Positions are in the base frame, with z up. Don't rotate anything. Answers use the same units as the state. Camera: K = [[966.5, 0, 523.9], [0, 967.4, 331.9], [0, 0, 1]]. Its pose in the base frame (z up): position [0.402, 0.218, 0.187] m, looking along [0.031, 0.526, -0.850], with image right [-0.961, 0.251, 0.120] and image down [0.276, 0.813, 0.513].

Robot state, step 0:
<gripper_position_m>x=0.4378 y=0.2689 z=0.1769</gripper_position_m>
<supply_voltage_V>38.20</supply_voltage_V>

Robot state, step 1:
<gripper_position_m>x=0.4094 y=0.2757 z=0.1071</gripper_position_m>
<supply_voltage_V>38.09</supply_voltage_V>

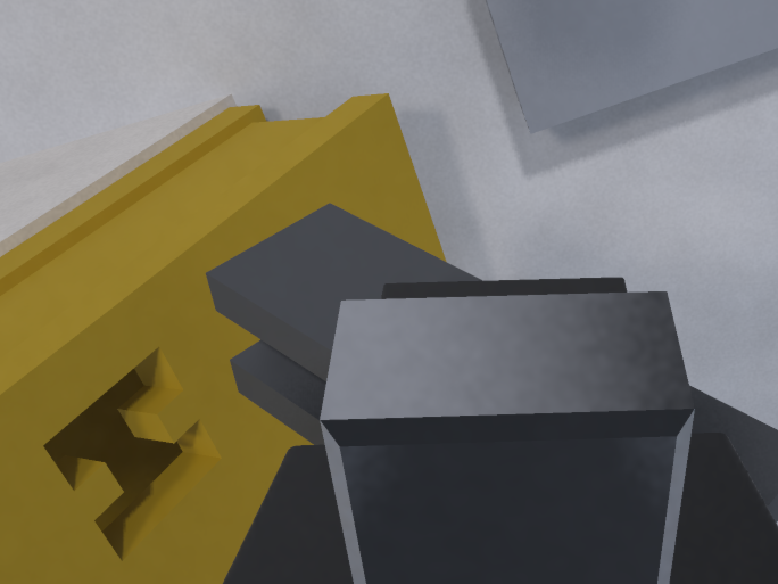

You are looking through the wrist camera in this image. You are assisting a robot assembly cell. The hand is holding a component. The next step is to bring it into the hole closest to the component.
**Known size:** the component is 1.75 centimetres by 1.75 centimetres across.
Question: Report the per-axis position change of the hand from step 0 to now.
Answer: x=-0.0284 y=0.0068 z=-0.0698
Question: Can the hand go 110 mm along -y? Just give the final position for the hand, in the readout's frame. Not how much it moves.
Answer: x=0.4094 y=0.1657 z=0.1071
